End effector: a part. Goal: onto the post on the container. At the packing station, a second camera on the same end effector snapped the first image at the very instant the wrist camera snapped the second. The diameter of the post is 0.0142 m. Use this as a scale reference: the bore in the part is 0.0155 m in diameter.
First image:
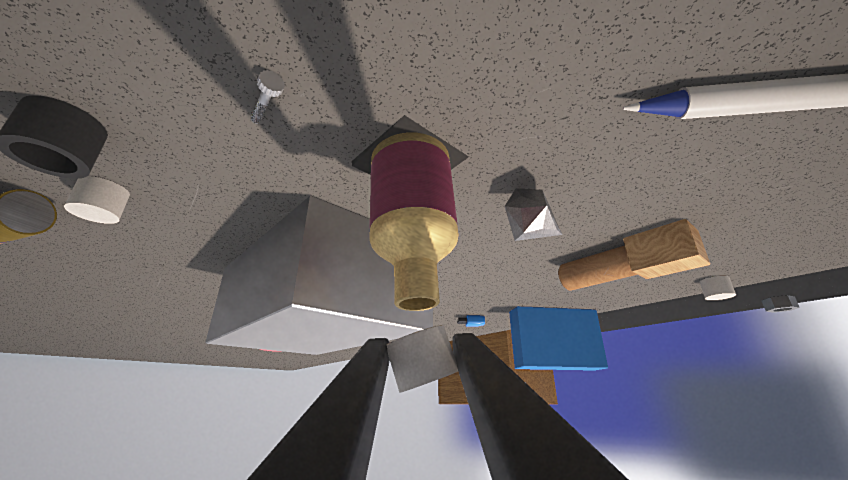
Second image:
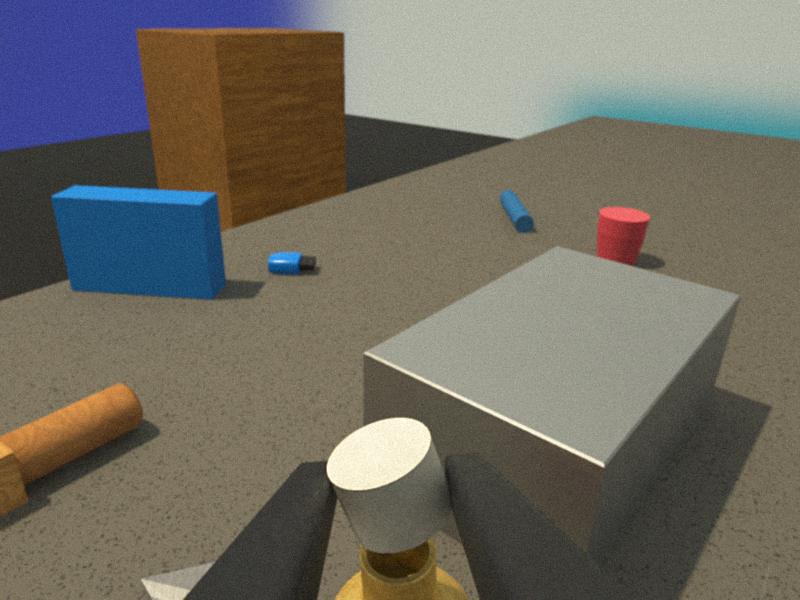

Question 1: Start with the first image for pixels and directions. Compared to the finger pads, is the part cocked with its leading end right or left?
Left
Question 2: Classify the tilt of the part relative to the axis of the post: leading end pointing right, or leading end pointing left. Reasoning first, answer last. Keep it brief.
Leading end at (414, 335)
10 mm back along its center line: (425, 369)
If it were straight, that would be at (416, 370)
The difference has a component of 9.5 px right
At about 3.46 px/mm, that's 9.5 / 3.46 = 2.7 mm
Its tail end leans asin(2.7 / 10) = 16° that way, so its leading end points left
Answer: Left
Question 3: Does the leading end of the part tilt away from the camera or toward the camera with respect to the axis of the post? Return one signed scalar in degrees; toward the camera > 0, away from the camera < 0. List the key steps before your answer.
Leading end at (414, 335)
10 mm back along its center line: (425, 369)
If it were straight, that would be at (416, 370)
The difference has a component of 0.8 px away from the camera
At about 0.57 px/mm, that's 0.8 / 0.57 = 1.4 mm
Its tail end leans asin(1.4 / 10) = 8° that way, so its leading end points toward the camera
Answer: 8
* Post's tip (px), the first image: (417, 304)
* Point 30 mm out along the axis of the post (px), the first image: (422, 409)
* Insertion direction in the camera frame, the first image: [-0.06, -0.87, 0.48]
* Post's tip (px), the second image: (397, 550)
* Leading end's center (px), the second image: (403, 512)
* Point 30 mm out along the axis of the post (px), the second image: (391, 424)
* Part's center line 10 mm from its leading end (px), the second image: (385, 468)
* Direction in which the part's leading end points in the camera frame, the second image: [0.31, 0.89, 0.34]
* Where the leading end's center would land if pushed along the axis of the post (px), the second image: (404, 550)
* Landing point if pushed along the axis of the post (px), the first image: (413, 304)
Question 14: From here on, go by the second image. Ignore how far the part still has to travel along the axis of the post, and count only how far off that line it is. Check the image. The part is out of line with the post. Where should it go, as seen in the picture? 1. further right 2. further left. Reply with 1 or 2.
2
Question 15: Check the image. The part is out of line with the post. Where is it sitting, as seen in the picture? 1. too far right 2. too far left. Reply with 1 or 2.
1
